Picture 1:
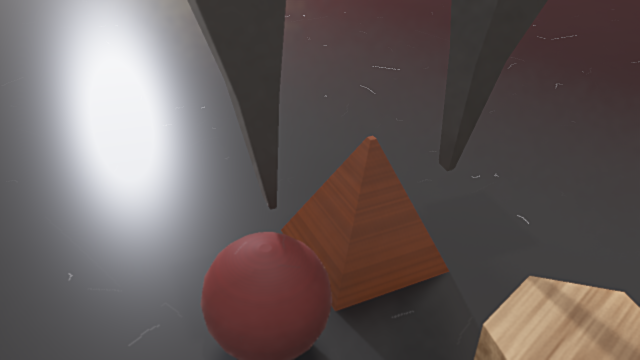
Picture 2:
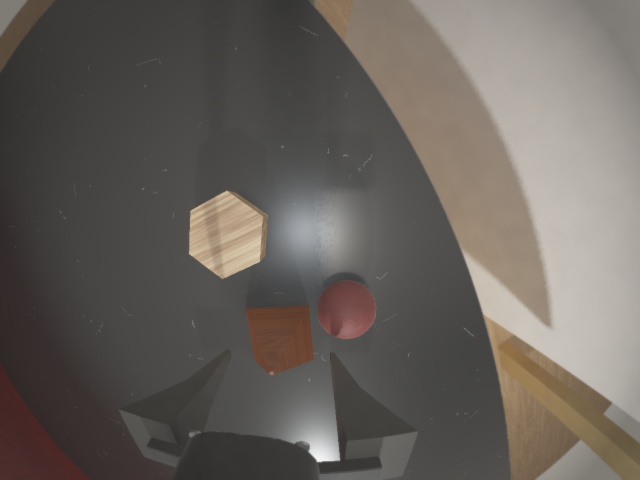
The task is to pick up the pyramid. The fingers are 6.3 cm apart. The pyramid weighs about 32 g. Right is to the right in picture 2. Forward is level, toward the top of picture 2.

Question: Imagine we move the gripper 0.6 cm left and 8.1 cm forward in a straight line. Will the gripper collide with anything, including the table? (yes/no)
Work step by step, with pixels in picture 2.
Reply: Path of the gripper's tip: (279, 355) to (262, 225)
Height above the table: 3.1 cm to 3.1 cm
After 1.5 cm, a finger hits the ball at (331, 331).
Answer: yes
